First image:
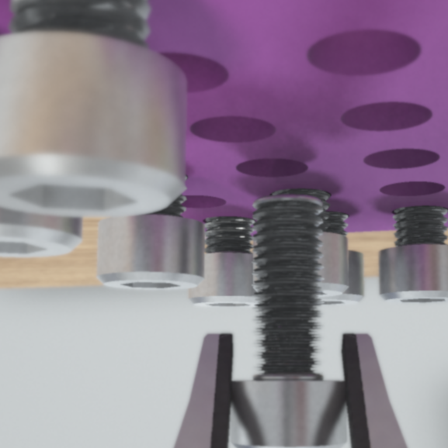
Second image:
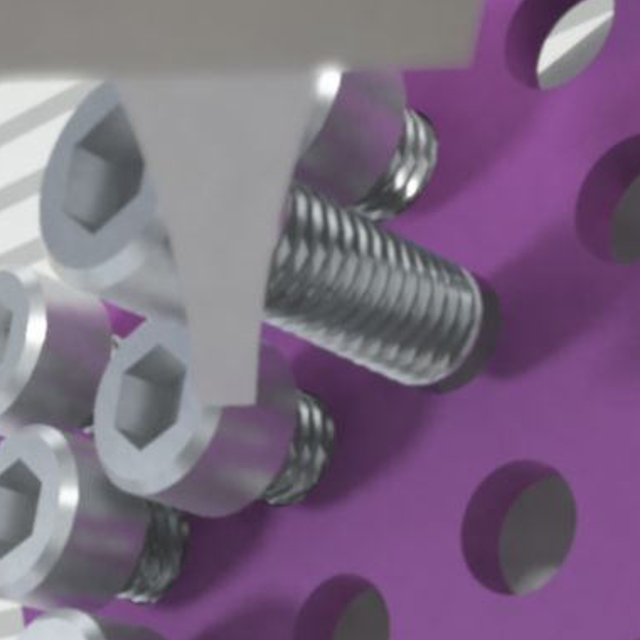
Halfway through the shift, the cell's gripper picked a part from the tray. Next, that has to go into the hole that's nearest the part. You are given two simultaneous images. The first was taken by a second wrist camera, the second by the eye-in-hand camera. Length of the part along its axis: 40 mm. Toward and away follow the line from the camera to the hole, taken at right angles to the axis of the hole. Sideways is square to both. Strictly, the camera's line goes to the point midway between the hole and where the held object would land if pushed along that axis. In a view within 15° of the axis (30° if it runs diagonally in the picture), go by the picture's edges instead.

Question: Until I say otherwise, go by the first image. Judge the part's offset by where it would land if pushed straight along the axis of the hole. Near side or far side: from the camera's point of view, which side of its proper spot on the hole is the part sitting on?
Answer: Near side
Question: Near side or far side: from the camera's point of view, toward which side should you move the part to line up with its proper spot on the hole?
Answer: Far side
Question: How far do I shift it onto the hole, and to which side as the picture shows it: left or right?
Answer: 2.6 mm to the left
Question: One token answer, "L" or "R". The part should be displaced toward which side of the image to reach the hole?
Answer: L
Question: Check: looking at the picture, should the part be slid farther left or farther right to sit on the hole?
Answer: Farther left
